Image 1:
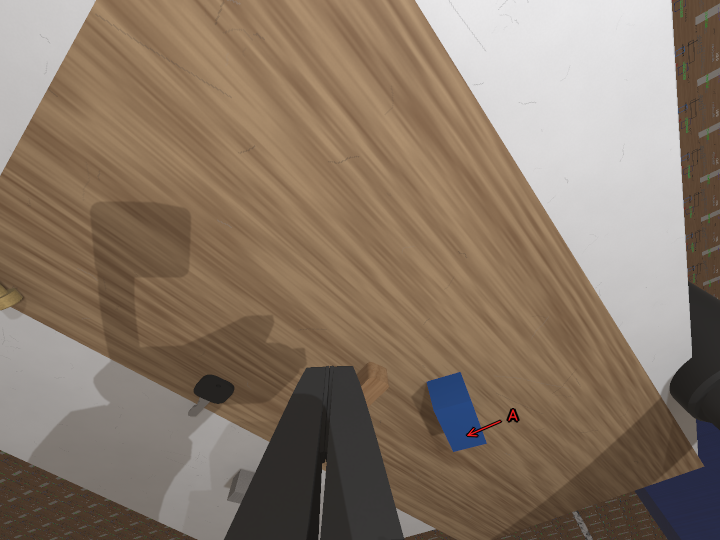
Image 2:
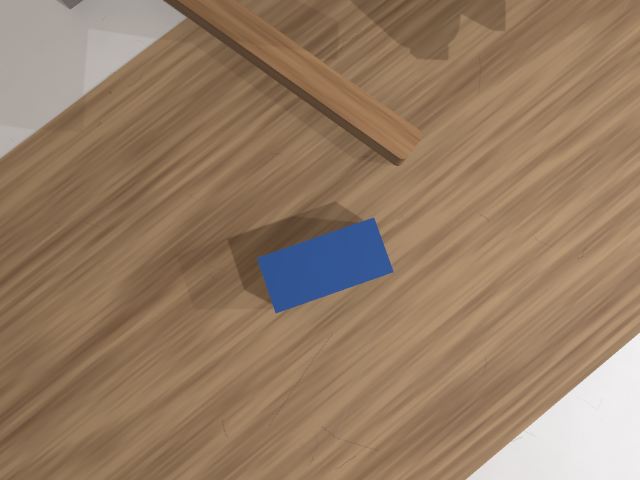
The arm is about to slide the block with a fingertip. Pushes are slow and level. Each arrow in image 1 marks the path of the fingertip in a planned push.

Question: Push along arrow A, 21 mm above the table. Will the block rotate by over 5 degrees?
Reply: Yes.

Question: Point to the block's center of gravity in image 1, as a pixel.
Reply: [456, 412]
